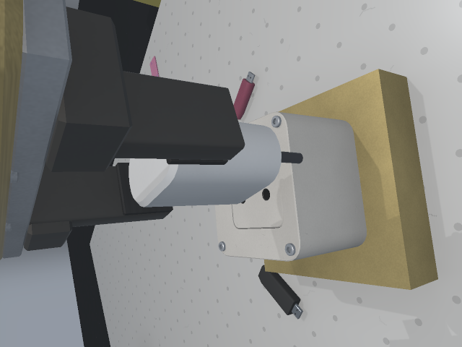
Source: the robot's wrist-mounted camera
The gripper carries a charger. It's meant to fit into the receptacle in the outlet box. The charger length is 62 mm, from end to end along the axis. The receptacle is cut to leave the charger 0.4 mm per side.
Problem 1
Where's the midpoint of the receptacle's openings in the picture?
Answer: (253, 196)
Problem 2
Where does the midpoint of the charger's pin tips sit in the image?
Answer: (284, 168)
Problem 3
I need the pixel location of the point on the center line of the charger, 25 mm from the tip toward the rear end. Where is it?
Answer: (238, 166)
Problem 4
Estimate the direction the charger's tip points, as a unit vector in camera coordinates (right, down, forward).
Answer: [0.81, 0.03, 0.59]
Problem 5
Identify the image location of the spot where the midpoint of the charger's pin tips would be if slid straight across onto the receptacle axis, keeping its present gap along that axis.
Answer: (245, 196)
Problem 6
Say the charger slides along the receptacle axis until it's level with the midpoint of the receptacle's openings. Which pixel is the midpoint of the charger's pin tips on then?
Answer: (292, 168)
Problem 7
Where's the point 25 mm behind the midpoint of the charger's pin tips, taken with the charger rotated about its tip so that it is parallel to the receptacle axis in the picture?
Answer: (237, 168)
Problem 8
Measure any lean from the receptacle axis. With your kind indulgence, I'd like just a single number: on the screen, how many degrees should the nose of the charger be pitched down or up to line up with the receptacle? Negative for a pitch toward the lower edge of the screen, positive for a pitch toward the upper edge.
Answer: +2°
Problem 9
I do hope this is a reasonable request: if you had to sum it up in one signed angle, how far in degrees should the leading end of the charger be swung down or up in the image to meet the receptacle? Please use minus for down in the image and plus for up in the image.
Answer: +2°
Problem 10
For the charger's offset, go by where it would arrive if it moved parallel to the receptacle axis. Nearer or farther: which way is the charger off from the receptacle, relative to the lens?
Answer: Nearer
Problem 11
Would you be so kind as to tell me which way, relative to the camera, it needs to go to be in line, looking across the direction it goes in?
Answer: Away from the camera
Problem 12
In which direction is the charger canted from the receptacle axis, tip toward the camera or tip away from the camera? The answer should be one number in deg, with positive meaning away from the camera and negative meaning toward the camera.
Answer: 1
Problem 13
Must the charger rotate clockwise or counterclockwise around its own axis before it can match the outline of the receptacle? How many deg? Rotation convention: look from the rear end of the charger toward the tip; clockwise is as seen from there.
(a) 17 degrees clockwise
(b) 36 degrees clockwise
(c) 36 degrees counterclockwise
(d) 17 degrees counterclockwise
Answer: a
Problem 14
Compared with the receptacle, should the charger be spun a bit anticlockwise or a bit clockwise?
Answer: clockwise
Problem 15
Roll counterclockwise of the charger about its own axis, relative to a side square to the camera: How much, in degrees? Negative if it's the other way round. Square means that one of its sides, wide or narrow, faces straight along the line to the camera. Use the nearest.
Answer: 28
